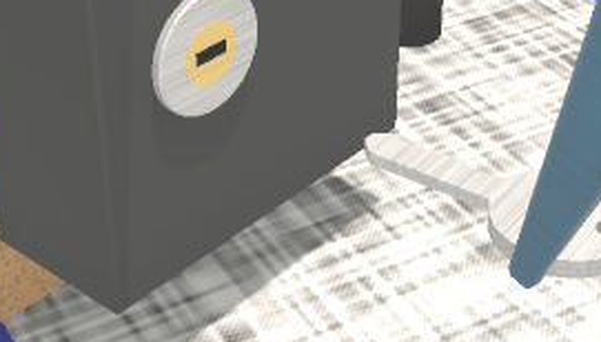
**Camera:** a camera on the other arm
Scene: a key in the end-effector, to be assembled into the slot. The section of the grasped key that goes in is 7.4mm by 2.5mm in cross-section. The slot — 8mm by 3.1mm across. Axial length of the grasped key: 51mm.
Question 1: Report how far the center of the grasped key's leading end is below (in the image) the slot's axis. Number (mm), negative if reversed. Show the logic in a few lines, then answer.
Tip at [367, 142], slot at [211, 53]
Gap along the axis ≈ 38.6 mm
Pushed straight in, it lands at [211, 68]
Its miss has a component of 13.6 px toward the bottom of the picture
Scale that way ≈ 5.26 px/mm
Offset = 13.6 / 5.26 = 2.6 mm
=> 2.6
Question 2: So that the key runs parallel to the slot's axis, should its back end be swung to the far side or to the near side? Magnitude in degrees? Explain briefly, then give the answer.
Tip at [367, 142]
30 mm back along its center line: [517, 201]
If it were straight, that would be at [508, 209]
The difference has a component of 5.1 px to the far side
At about 2.48 px/mm, that's 5.1 / 2.48 = 2.1 mm
Its back end leans asin(2.1 / 30) = 4° that way, so its tip points to the near side
=> 4° to the near side
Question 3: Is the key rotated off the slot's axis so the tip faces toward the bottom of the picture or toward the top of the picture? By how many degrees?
3° down
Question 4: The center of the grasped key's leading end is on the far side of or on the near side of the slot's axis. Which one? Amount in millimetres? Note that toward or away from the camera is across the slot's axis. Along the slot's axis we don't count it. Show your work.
Tip at [367, 142], slot at [211, 53]
Gap along the axis ≈ 38.6 mm
Pushed straight in, it lands at [211, 68]
Its miss has a component of 7.0 px to the far side
Scale that way ≈ 3.31 px/mm
Offset = 7.0 / 3.31 = 2.1 mm
=> 2.1 mm to the far side
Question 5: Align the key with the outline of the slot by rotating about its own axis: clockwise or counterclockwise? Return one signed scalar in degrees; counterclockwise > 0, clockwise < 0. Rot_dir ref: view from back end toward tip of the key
0
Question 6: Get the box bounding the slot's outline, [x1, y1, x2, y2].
[195, 38, 226, 68]
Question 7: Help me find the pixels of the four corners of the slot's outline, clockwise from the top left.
[195, 54], [225, 38], [226, 52], [196, 68]
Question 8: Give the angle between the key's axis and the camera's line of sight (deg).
63
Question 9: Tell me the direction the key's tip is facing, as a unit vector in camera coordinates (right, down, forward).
[-0.85, -0.30, 0.44]
